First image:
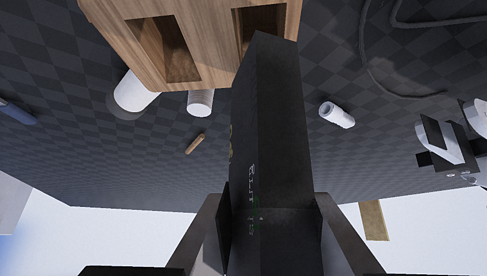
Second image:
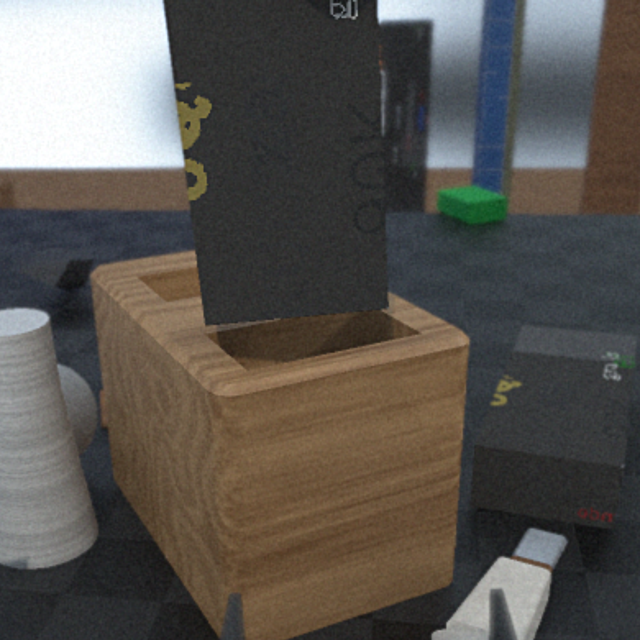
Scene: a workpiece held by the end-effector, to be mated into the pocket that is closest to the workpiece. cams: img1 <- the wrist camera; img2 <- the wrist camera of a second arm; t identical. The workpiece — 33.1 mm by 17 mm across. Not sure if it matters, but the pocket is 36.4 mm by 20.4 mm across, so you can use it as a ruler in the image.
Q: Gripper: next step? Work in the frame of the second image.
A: Tilt the workpiece's back end 4 deg to the right, pivoting on its tip. Roll it 25 deg anticlockwise, as seen from its back end. Shift the workpiece 3 mm to the right. Then push it straight in.
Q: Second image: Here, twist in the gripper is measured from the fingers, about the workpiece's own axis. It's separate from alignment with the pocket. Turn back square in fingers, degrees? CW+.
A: -25°
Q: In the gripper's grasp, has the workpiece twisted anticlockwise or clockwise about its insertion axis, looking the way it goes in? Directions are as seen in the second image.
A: Clockwise
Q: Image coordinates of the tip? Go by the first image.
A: (259,65)
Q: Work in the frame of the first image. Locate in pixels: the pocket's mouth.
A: (260,47)
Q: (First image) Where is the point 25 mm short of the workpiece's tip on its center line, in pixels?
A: (261,115)
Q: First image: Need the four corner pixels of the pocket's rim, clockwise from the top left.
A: (230,8), (287,2), (281,75), (242,78)
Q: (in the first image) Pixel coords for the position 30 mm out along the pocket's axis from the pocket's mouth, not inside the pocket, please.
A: (262,104)
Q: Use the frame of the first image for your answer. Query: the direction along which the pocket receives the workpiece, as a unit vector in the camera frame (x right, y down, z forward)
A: [0.01, -0.91, 0.42]
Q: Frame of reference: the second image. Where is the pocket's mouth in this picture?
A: (312,334)
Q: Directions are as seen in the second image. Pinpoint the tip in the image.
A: (294,301)
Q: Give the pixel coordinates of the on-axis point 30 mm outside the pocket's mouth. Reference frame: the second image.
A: (310,176)
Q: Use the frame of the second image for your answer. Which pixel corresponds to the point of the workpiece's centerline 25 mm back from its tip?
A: (283,167)
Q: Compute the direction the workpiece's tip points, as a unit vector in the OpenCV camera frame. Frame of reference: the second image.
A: [0.10, 0.88, 0.46]
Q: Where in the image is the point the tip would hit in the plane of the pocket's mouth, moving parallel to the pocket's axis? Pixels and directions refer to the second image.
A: (295,336)
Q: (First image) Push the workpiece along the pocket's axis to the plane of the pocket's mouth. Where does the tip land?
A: (259,54)
